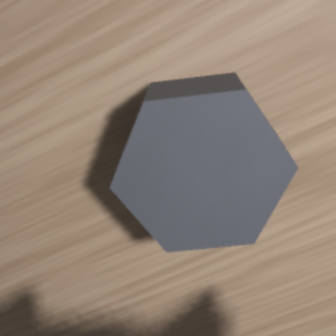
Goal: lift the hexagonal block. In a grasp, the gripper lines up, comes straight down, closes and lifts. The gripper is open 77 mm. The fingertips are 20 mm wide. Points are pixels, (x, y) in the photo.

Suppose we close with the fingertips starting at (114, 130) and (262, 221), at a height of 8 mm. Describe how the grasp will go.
It's held firmly, and lifts cleanly.
